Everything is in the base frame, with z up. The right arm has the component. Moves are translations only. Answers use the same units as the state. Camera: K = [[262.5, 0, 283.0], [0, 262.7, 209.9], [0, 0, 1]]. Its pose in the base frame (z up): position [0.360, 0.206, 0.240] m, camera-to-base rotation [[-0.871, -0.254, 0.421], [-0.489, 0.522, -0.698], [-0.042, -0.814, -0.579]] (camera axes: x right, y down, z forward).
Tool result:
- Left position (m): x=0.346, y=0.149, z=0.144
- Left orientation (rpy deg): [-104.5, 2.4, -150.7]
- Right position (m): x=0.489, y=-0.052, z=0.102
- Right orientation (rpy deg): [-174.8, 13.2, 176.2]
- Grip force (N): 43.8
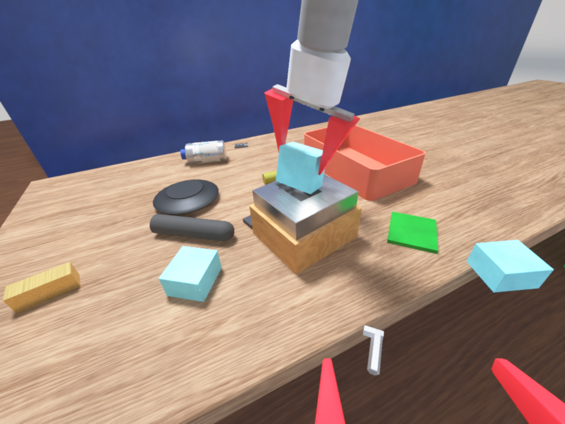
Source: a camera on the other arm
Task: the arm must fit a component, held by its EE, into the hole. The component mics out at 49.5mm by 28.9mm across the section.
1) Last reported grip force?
43.8 N
